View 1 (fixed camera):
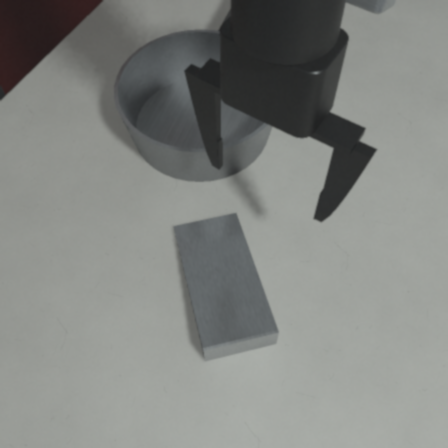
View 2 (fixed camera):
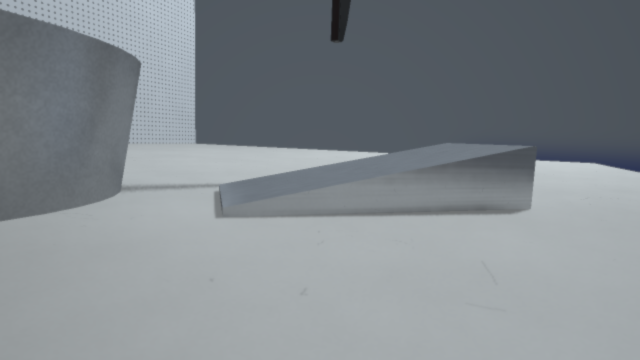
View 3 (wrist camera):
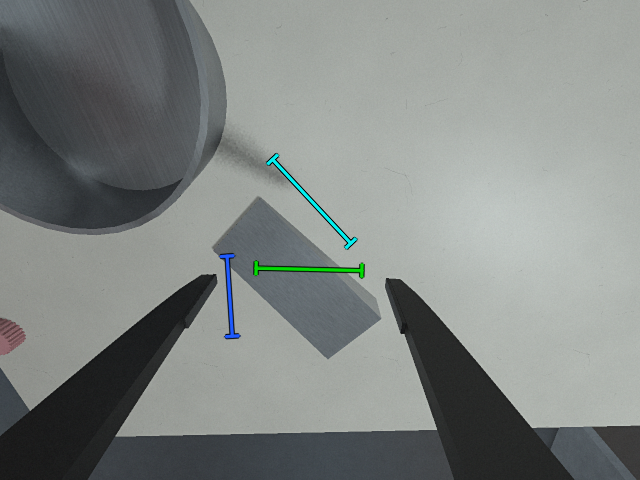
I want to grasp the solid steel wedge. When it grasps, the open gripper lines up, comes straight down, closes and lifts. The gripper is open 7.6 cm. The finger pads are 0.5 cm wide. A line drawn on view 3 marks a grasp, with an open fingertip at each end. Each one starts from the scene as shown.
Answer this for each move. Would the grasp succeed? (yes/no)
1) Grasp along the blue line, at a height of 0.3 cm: no
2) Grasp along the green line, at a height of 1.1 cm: no
